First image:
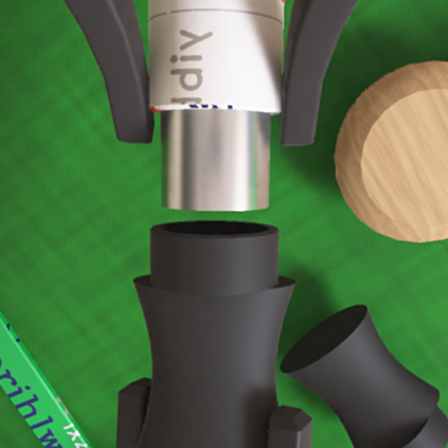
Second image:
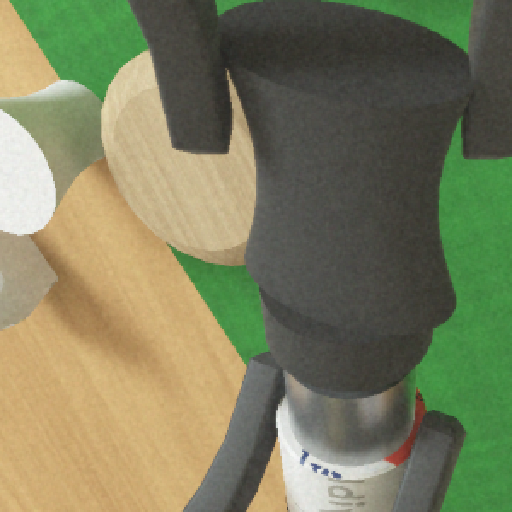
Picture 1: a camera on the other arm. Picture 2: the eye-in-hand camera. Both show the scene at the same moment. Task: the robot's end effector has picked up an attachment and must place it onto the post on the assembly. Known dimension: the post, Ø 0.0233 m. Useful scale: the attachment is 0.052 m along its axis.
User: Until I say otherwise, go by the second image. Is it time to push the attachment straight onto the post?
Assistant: Yes. It's lined up and straight, so push it straight on.
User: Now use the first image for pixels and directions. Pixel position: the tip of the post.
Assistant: (215, 205)
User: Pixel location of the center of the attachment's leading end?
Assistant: (215, 227)
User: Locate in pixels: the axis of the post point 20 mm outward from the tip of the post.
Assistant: (214, 295)
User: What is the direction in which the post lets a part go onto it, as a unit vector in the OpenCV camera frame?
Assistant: [0.02, -0.99, -0.15]
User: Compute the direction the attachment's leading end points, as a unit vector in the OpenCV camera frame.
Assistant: [0.02, -0.99, -0.15]
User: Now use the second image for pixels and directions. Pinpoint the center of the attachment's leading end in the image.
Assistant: (349, 325)
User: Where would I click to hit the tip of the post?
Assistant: (350, 344)
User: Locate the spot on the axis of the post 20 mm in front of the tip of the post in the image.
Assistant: (347, 260)
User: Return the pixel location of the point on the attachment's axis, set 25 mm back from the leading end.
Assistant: (346, 213)
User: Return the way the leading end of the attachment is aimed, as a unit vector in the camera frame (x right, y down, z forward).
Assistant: [-0.02, 0.68, 0.74]
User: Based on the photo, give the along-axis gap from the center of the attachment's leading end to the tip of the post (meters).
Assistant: 0.0048
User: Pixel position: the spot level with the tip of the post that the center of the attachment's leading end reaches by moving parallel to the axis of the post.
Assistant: (350, 344)
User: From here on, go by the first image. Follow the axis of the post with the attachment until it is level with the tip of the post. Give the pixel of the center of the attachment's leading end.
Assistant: (215, 205)
